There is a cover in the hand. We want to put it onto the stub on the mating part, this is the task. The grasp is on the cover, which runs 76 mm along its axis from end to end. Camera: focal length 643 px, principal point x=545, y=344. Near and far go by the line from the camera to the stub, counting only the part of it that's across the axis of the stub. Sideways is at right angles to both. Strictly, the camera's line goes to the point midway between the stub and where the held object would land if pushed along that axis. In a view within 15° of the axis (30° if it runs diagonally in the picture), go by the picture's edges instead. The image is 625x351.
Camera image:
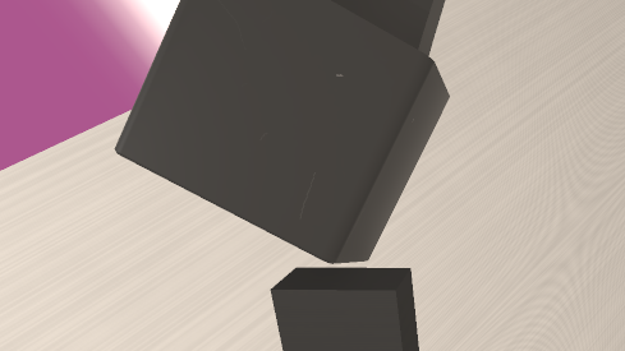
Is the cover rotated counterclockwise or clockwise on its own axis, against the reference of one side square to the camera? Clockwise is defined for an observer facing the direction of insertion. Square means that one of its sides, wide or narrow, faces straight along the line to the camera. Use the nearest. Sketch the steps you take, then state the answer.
Across its leading end, its midline runs from x=156, y=161 to x=352, y=263
Square to the camera, that would run from x=141, y=159 to x=355, y=260
So it's rolled about 20° clockwise
Answer: clockwise

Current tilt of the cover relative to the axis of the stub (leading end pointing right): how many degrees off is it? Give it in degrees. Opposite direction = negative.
-33

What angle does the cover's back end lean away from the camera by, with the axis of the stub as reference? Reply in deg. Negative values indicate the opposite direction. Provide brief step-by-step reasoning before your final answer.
If it were straight, the cover would be seen about 77° from end-on
It's seen about 83° from end-on
Its back end leans 83 - 77 = 6° farther from the camera, so its leading end points closer to the camera
Answer: 6
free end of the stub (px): x=343, y=278
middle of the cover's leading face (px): x=256, y=213
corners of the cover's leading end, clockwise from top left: x=107, y=149, x=194, y=170, x=369, y=262, x=331, y=265
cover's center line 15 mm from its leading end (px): x=310, y=99
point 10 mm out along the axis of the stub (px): x=331, y=199
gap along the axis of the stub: 8.4 mm
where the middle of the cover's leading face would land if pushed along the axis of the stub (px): x=269, y=279
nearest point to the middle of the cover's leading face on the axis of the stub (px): x=333, y=212
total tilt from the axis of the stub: 34°
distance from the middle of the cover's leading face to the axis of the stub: 9.3 mm
